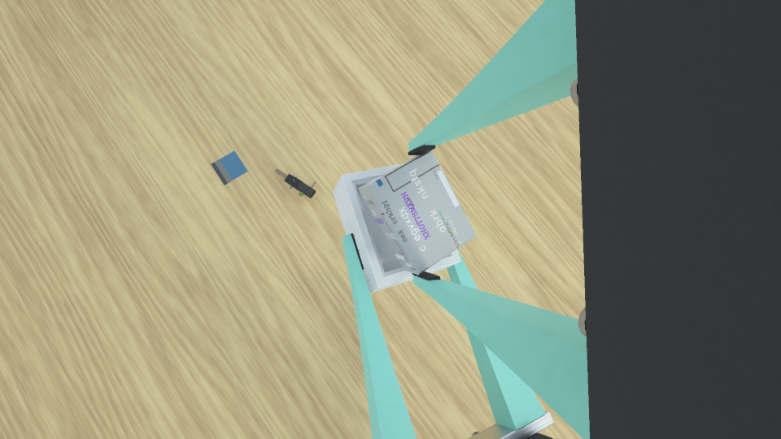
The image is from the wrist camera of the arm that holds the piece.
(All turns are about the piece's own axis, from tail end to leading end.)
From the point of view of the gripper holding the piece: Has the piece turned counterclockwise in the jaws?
Yes

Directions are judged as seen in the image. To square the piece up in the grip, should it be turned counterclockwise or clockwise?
Clockwise
